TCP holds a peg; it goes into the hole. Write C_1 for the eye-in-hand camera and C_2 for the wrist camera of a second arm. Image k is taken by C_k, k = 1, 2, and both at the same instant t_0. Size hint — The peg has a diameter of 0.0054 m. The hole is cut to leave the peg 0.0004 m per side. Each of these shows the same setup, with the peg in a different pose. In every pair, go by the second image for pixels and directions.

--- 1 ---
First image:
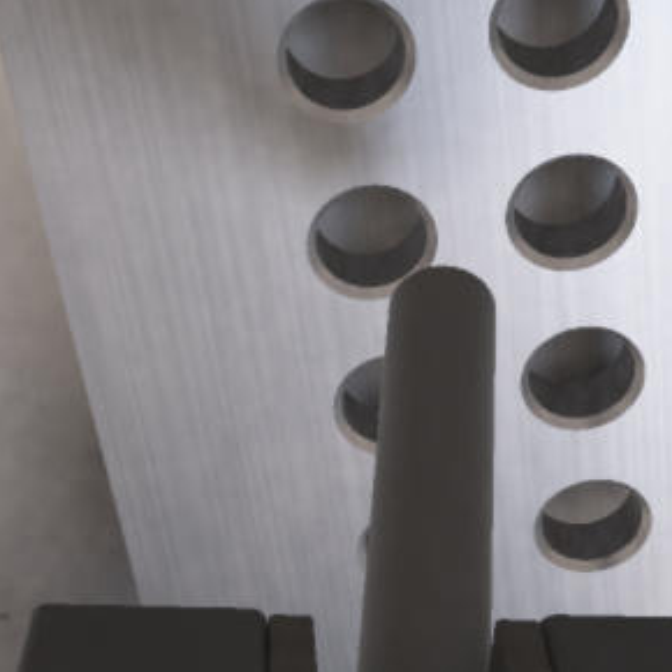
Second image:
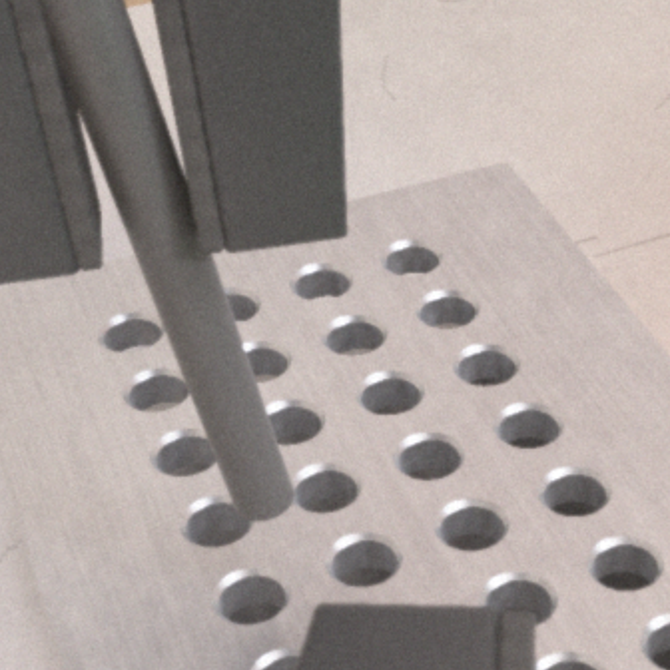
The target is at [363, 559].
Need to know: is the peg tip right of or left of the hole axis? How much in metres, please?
left, 0.008 m
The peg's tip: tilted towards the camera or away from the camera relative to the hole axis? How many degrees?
away, 2.0°
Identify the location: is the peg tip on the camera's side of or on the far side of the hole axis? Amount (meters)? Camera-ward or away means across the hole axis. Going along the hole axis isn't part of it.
0.000 m
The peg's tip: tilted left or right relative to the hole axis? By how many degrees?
right, 6.8°

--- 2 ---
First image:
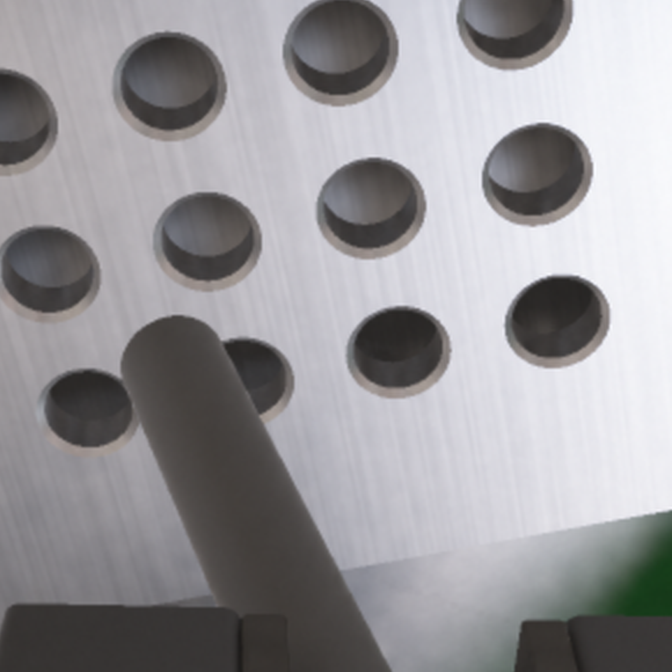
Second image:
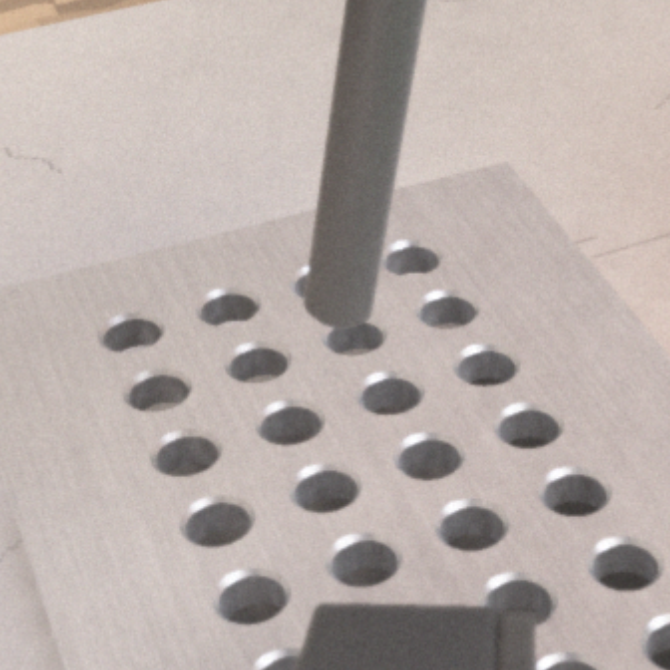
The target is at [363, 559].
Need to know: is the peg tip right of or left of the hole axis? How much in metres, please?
0.000 m
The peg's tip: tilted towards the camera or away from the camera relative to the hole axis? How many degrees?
towards, 0.6°
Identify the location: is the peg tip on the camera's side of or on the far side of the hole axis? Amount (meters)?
camera's side, 0.002 m
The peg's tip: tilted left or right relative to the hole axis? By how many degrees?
left, 13.5°

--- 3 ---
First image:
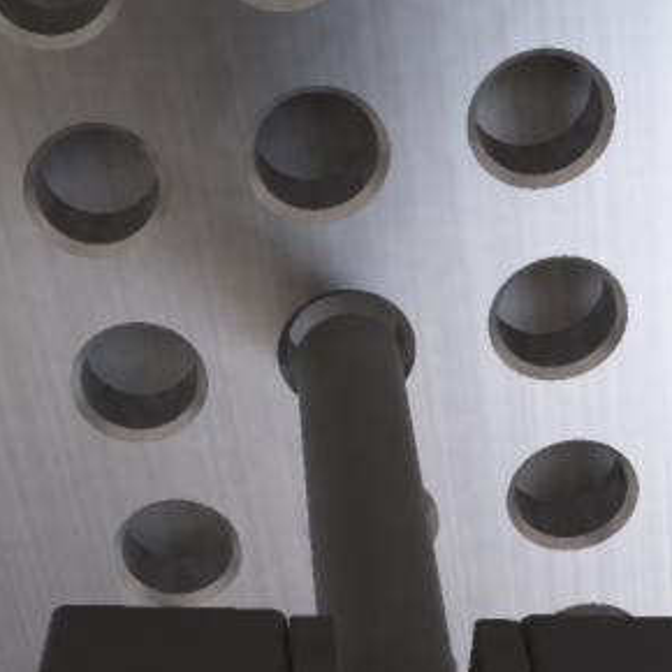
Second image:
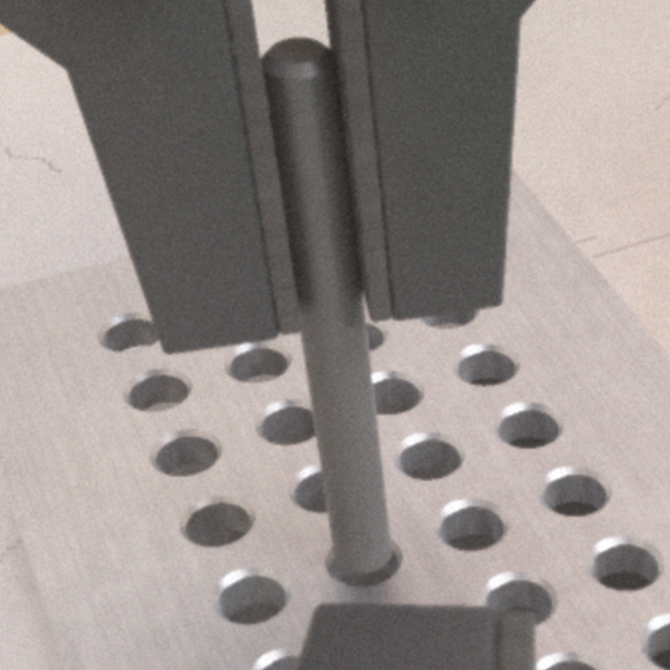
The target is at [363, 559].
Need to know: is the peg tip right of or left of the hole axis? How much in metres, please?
0.000 m
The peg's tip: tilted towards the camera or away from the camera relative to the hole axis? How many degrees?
0.0°
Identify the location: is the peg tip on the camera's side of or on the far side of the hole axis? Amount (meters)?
0.000 m
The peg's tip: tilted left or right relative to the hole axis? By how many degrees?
0.0°

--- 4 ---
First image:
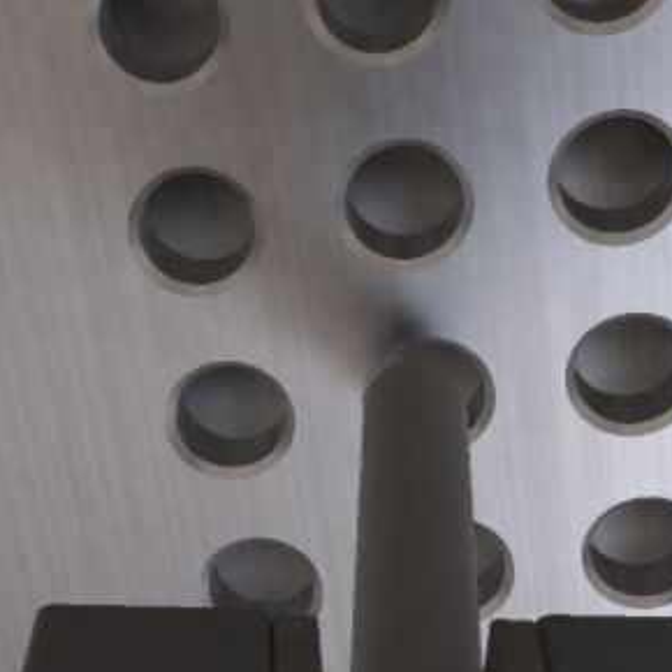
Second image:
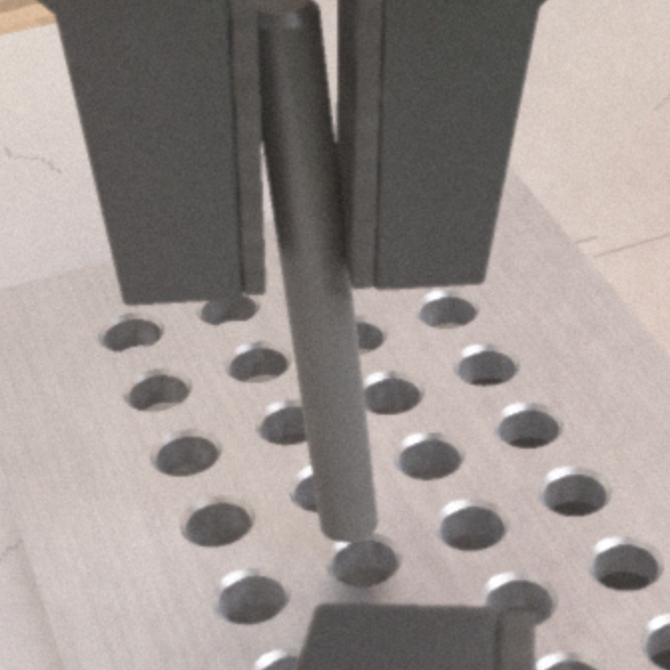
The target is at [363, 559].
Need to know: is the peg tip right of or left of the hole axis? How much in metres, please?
left, 0.001 m
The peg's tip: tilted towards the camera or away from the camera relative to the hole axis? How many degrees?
towards, 0.3°
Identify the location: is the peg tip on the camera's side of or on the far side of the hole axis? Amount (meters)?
far side, 0.001 m
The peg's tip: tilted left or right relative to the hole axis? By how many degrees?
left, 0.2°

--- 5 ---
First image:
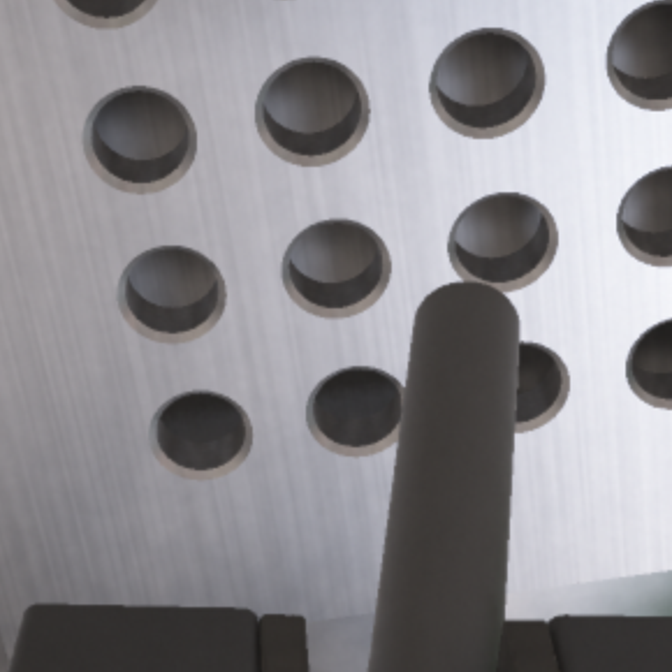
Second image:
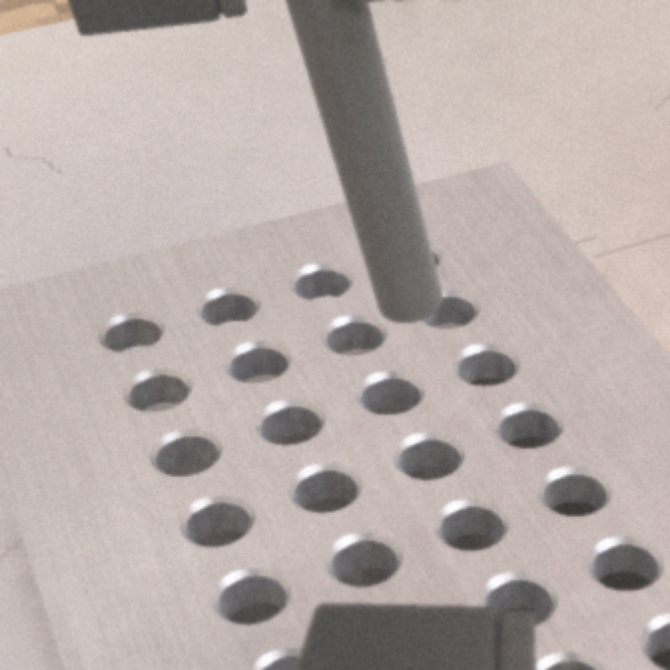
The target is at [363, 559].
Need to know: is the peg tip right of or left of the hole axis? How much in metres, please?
right, 0.007 m
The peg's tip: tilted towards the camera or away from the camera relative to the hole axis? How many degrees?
away, 5.3°
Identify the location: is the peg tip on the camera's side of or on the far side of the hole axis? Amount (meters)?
far side, 0.001 m
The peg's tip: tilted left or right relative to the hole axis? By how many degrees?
right, 8.3°
